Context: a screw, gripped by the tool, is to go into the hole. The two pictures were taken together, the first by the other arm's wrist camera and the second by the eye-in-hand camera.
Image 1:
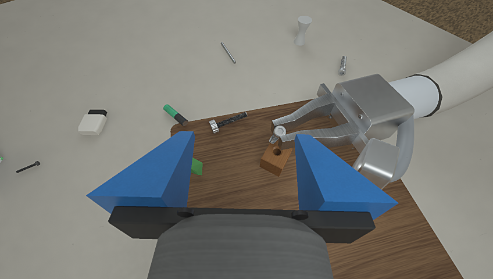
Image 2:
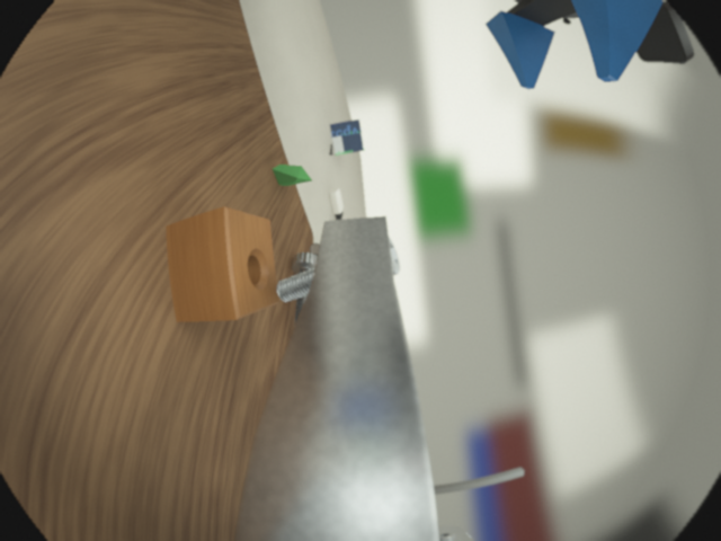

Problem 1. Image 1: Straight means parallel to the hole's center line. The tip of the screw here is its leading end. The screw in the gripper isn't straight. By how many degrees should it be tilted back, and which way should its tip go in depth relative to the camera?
14°, tip toward the camera
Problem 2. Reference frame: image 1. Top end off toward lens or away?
toward
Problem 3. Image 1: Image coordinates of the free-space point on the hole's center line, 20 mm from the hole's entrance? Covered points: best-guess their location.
(279, 143)
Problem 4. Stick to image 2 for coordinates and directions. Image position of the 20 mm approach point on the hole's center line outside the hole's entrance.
(317, 260)
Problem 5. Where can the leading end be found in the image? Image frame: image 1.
(272, 140)
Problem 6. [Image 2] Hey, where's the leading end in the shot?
(283, 291)
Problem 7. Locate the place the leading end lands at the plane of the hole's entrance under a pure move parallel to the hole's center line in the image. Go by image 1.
(272, 141)
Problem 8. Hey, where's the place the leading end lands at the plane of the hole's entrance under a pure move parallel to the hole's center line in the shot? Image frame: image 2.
(277, 292)
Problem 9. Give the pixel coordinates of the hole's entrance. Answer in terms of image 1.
(277, 151)
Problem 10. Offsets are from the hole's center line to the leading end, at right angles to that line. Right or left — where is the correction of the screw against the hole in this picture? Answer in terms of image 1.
Right
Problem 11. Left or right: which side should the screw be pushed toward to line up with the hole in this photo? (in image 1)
right
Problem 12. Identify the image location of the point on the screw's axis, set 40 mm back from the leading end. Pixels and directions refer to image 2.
(389, 254)
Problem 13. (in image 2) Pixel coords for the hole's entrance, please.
(258, 269)
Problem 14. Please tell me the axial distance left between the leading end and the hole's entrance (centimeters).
0.25 cm
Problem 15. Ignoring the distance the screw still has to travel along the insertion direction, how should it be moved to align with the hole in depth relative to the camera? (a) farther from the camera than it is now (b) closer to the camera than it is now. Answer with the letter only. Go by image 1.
b
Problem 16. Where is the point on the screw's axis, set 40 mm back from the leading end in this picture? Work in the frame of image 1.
(280, 131)
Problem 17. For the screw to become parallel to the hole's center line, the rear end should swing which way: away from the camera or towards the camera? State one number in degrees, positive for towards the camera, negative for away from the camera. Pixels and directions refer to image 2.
-12
